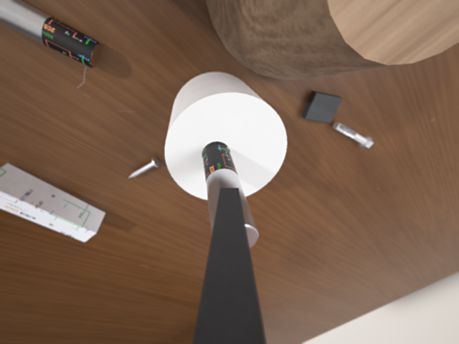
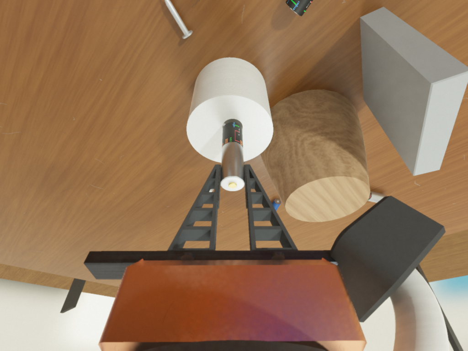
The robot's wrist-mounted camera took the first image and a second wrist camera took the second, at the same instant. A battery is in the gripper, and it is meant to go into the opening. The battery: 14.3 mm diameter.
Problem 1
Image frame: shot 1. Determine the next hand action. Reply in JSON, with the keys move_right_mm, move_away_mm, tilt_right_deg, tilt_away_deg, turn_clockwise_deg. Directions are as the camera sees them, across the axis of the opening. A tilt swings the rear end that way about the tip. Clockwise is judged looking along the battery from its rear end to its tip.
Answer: {"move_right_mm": 0.0, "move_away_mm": -0.1, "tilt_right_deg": 0, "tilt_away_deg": 0, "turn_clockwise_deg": 0}
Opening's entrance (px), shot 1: (216, 154)
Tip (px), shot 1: (216, 157)
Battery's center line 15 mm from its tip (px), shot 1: (220, 174)
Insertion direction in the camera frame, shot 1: [-0.17, -0.57, 0.80]
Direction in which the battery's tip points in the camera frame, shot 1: [-0.17, -0.57, 0.80]
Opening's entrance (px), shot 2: (232, 127)
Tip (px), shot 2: (232, 129)
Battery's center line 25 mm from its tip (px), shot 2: (232, 154)
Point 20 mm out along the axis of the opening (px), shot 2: (232, 145)
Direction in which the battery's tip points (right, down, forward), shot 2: [-0.01, -0.77, 0.64]
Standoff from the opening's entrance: 0.30 cm
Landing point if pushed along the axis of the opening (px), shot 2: (232, 127)
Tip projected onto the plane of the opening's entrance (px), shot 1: (216, 154)
